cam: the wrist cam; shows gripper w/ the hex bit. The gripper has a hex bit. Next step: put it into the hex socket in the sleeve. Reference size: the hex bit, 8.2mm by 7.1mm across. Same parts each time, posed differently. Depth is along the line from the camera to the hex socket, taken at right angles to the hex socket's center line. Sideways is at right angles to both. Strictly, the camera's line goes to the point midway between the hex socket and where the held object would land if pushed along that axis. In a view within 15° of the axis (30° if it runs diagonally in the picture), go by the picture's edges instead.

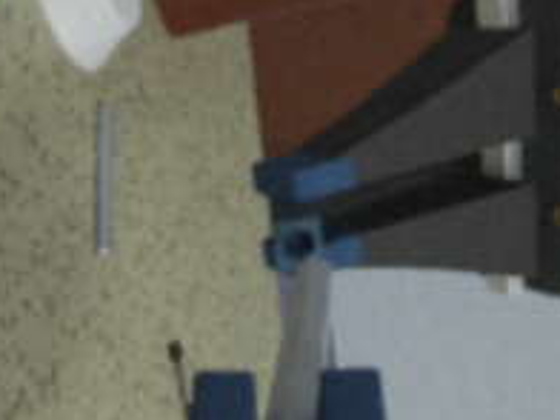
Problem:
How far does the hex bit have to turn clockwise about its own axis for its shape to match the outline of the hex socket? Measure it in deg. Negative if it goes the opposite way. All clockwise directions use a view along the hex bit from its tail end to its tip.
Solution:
0
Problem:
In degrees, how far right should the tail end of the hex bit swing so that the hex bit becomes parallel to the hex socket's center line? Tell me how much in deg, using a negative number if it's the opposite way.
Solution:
5

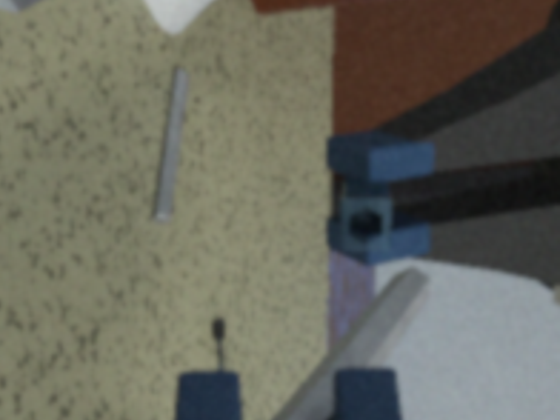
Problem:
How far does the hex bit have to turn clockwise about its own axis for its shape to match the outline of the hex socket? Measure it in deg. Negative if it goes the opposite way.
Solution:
0
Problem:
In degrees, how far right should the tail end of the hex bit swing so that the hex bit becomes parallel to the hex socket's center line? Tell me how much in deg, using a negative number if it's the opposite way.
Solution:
16

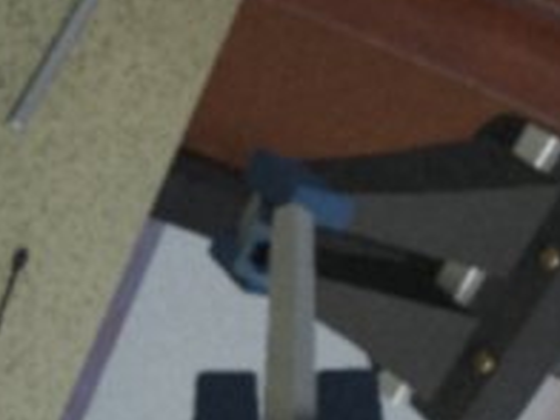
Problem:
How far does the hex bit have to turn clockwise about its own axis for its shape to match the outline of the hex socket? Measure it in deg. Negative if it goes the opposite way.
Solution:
16
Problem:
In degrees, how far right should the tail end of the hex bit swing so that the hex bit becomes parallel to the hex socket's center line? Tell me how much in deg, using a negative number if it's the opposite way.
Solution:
1

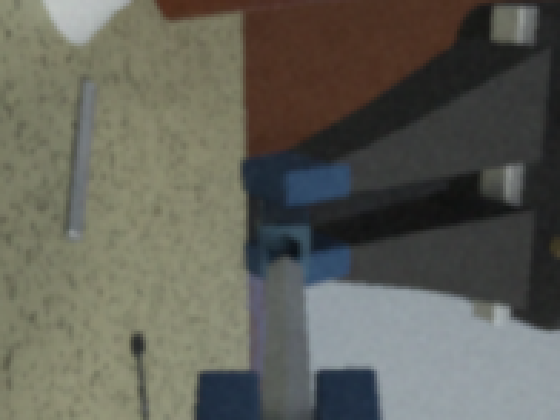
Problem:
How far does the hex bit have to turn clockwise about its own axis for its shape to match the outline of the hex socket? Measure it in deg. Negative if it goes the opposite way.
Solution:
0
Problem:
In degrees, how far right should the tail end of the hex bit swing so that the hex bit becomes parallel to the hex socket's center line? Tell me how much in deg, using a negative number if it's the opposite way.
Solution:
0

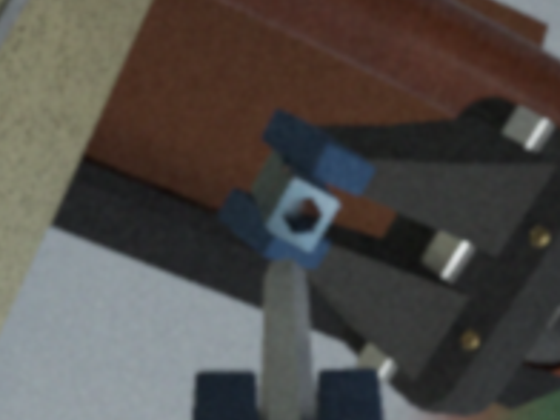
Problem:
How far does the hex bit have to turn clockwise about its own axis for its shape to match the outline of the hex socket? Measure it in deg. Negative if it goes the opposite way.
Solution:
8
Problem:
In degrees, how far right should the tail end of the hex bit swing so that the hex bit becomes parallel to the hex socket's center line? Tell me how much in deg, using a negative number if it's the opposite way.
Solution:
7

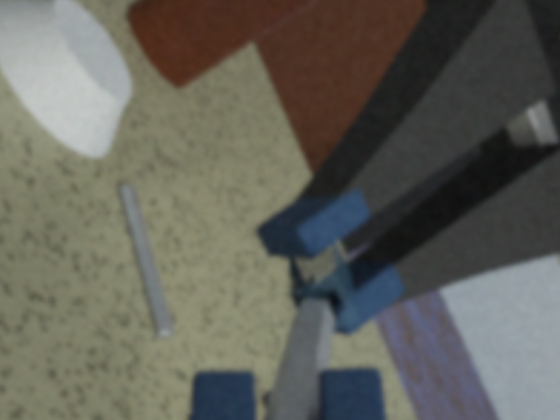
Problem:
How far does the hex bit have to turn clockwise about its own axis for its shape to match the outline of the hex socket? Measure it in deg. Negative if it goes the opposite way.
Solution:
-2
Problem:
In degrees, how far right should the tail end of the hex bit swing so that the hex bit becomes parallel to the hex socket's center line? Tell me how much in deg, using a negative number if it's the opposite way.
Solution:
4

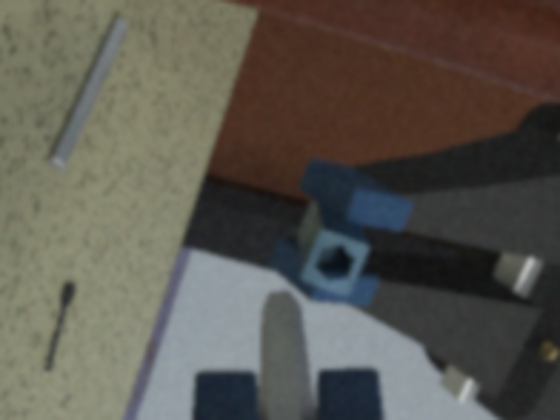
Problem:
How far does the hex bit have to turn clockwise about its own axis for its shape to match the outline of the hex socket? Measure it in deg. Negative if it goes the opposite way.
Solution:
-1
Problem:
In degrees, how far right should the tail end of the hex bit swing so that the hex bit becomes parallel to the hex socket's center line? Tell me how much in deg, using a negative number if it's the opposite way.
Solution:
-1

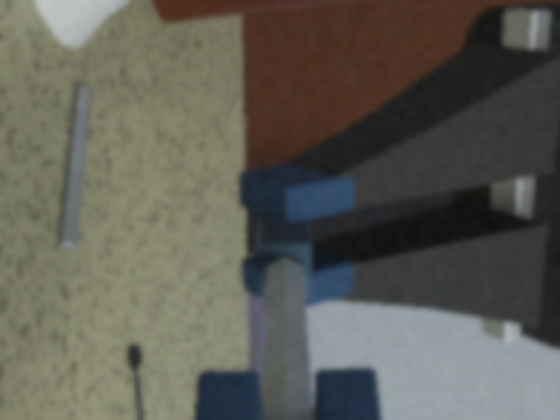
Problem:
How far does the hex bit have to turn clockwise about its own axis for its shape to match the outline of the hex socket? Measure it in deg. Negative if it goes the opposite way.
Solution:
0
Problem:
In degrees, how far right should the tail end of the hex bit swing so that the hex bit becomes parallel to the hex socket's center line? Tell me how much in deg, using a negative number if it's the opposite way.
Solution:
0
